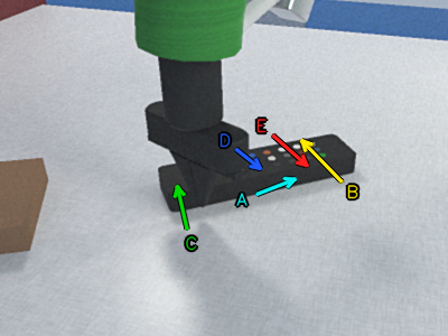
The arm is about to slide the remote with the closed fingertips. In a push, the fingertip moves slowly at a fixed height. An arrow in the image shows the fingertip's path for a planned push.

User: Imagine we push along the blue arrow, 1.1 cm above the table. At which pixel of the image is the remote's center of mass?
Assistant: (260, 169)

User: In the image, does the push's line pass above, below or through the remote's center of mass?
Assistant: Through it

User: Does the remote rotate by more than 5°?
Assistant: No.
